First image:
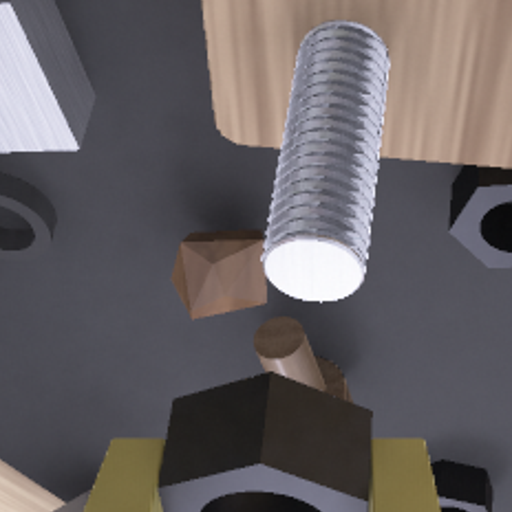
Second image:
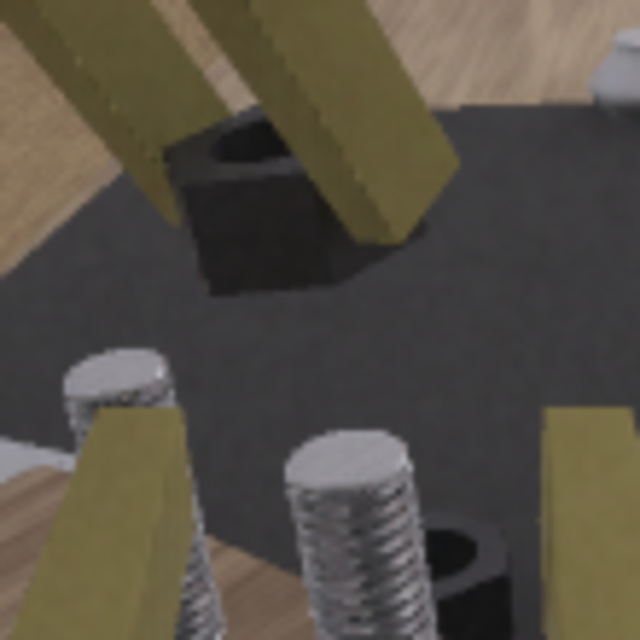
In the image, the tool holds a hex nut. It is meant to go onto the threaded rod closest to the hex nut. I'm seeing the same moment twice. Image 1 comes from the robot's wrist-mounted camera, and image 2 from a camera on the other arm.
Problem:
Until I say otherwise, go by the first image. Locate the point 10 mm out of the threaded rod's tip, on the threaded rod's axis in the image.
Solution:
x=305, y=326

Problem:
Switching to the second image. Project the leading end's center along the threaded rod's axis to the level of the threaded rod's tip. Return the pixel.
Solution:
x=343, y=469

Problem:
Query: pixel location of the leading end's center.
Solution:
x=305, y=245

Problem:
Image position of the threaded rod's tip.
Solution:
x=346, y=457

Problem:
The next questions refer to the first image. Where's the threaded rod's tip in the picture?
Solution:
x=313, y=272

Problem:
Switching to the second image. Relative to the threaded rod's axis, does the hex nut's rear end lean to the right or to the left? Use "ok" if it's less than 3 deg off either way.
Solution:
Left

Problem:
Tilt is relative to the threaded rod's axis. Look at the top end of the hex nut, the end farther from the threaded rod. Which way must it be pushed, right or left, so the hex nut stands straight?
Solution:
Right

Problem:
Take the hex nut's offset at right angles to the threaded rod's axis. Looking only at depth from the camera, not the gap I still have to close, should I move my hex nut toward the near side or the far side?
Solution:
Toward the far side.

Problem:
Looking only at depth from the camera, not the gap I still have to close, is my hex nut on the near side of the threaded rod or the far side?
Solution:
It's on the near side.

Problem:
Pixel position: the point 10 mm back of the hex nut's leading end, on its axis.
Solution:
x=286, y=164

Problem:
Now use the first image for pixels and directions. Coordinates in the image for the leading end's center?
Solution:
x=274, y=434

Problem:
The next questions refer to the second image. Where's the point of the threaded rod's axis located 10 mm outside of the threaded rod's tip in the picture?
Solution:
x=334, y=385

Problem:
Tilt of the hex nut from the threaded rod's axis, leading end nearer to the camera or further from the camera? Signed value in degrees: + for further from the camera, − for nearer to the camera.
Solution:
0

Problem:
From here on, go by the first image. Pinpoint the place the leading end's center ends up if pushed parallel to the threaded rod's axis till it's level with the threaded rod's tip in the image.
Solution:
x=300, y=261

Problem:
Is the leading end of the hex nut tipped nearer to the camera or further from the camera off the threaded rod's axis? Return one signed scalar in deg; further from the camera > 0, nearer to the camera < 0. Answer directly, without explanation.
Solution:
3

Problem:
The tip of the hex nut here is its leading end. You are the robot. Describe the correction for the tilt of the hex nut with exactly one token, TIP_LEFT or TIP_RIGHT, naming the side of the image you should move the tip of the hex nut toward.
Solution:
TIP_RIGHT

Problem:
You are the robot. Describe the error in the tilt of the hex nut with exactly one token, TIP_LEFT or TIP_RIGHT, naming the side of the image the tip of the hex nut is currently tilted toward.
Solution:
TIP_LEFT
